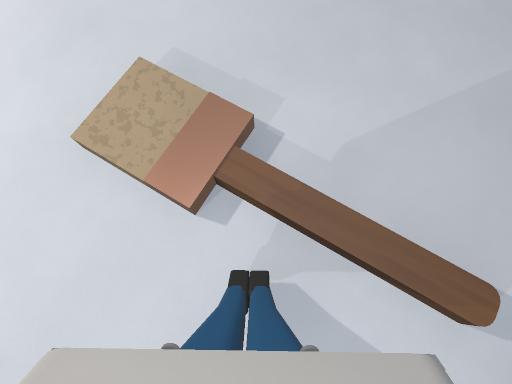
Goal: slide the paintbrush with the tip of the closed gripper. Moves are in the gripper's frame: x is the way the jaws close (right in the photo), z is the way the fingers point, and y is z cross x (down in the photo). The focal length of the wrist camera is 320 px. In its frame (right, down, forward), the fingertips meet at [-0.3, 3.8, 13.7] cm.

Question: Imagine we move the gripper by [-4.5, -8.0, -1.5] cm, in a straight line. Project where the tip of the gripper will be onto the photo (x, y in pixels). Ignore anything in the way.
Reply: [107, 82]

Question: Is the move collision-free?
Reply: Yes.
